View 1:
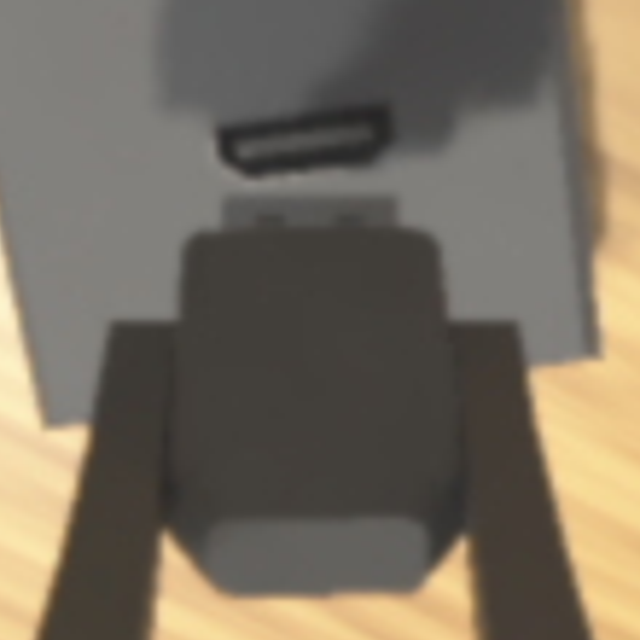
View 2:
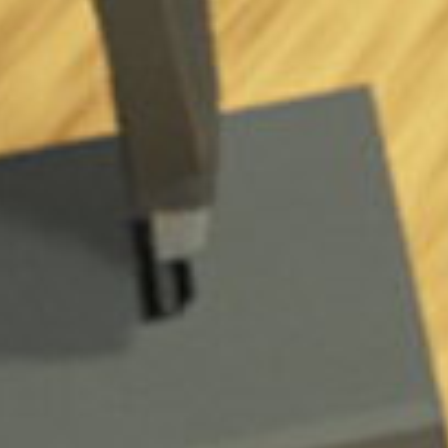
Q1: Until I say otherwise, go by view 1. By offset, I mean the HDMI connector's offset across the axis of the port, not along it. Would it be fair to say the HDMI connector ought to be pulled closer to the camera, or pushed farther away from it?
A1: pulled
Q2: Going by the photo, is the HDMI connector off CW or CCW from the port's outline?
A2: It's off 8° CW.
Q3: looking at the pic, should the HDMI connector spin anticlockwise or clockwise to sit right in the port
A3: anticlockwise
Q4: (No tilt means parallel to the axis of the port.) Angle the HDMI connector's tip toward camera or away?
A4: away
